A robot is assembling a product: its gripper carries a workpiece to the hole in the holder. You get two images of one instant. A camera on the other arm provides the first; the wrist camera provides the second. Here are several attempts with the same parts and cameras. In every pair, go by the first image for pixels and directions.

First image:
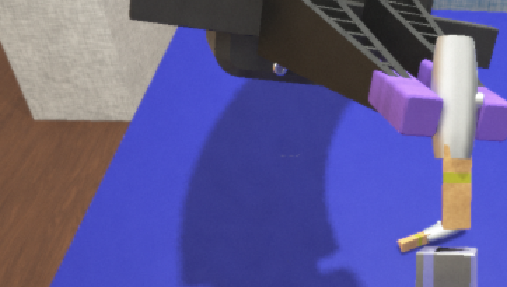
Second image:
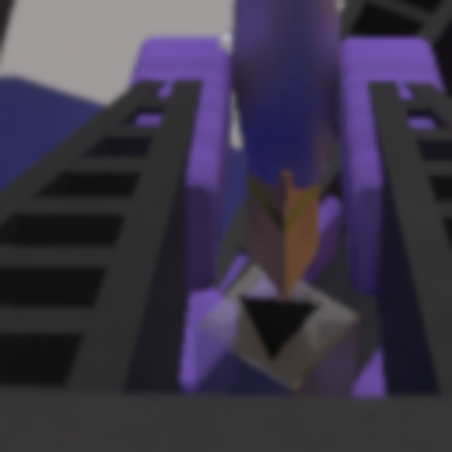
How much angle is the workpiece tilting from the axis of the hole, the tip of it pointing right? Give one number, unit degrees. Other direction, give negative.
0
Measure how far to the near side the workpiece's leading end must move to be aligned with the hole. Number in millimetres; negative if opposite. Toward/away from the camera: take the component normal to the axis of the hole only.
-2
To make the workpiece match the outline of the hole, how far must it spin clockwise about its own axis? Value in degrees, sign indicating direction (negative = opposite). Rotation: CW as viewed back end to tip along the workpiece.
9
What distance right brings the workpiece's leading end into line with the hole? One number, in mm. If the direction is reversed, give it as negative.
-1
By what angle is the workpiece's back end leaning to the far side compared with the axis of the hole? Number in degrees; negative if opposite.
1
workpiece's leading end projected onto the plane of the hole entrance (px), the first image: (451, 251)
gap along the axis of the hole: 5 mm

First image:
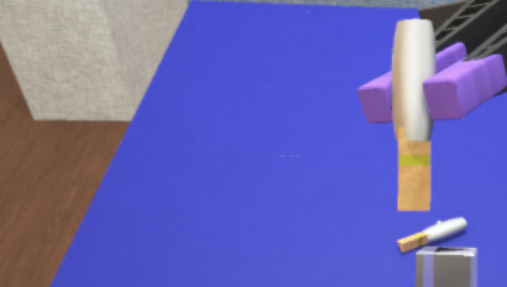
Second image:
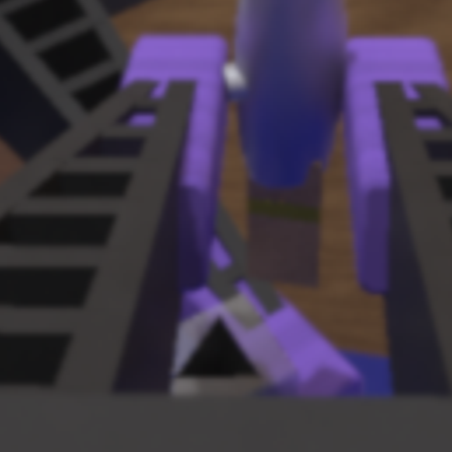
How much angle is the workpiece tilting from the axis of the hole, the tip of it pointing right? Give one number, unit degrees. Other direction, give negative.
0
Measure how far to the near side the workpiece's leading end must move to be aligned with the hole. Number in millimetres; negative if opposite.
1
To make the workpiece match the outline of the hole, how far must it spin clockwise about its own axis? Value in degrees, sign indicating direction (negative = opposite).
-11
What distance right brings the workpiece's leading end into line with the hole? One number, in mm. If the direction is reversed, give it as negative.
8
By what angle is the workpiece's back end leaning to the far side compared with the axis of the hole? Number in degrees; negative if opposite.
0
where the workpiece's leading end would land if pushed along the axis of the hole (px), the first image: (412, 248)
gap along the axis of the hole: 9 mm

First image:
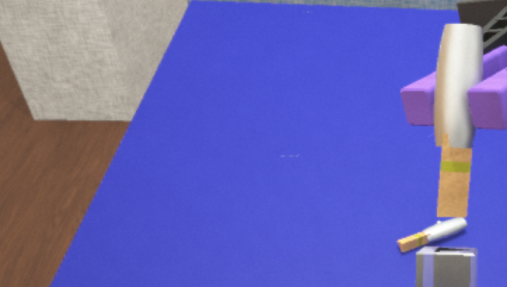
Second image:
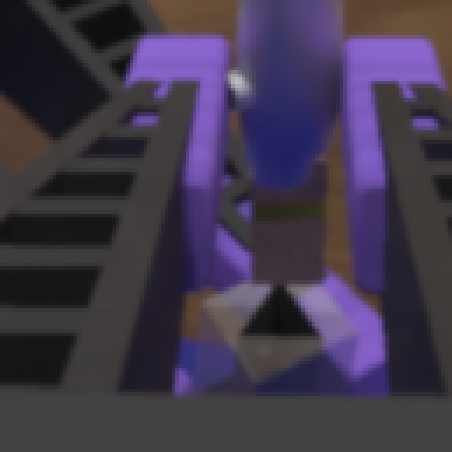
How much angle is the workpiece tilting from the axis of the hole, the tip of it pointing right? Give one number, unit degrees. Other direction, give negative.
-4
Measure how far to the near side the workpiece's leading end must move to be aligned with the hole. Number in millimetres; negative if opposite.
0
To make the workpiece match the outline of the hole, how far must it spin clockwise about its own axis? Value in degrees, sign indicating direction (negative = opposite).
-1
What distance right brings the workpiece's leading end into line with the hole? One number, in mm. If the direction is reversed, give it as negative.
0
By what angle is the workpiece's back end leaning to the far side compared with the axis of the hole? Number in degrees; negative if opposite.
-3
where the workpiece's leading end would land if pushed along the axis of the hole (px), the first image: (447, 249)
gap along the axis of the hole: 8 mm

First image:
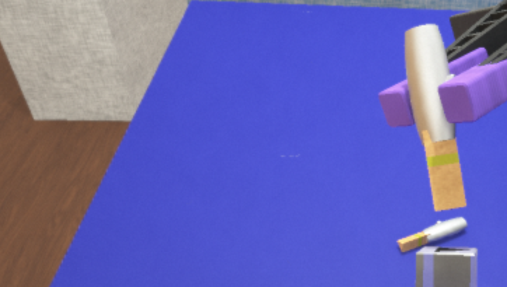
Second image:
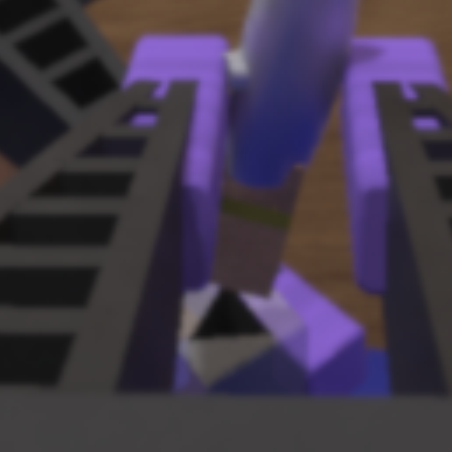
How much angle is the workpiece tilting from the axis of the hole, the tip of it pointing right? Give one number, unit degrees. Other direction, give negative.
10
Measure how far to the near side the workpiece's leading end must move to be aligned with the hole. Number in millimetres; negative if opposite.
2
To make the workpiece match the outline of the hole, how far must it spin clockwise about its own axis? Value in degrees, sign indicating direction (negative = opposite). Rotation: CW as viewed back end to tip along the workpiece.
-16
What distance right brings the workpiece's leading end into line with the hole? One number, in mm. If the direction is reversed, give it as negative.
0
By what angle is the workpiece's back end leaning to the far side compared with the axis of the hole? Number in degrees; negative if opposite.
4
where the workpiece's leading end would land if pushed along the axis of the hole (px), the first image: (449, 248)
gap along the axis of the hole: 9 mm

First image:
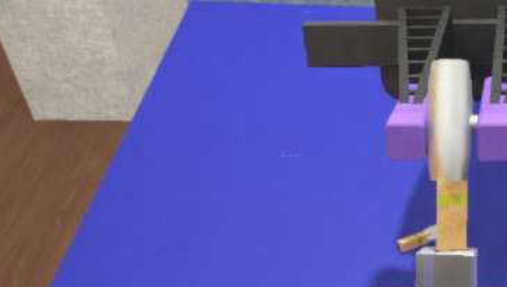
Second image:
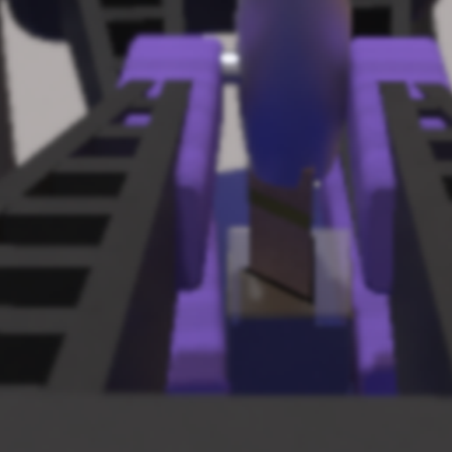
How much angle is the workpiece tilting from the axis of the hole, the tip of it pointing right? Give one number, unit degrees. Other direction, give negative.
0
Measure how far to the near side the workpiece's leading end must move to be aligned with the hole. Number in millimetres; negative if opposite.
0
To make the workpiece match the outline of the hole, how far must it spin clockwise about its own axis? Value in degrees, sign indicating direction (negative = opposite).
0
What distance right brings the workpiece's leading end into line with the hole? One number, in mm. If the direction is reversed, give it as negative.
0
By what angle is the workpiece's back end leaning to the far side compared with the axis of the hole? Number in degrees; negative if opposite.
0
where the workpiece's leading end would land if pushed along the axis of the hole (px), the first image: (447, 249)
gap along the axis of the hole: 0 mm

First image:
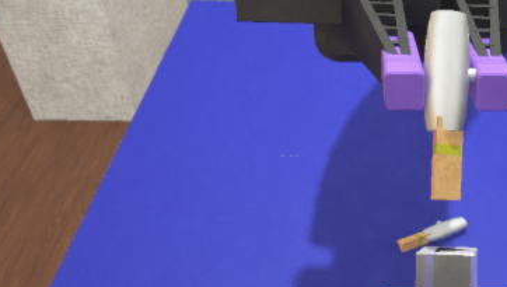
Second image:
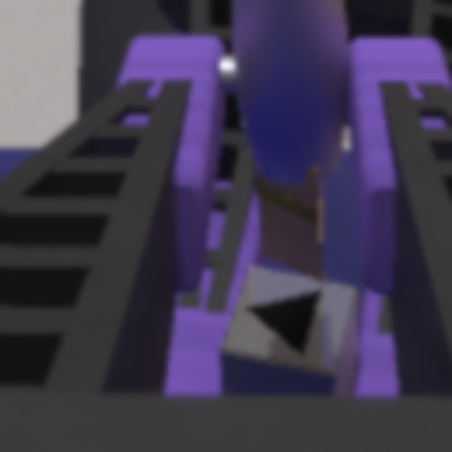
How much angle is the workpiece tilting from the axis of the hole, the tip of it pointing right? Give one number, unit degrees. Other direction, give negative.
-1
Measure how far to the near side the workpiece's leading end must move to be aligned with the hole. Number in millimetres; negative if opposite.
0
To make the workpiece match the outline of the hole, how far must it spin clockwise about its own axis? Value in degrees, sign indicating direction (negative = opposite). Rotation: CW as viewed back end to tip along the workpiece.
14
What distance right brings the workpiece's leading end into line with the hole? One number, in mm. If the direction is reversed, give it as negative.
2
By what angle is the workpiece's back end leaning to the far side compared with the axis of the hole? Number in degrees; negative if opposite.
3
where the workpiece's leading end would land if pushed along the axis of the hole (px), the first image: (441, 249)
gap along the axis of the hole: 12 mm
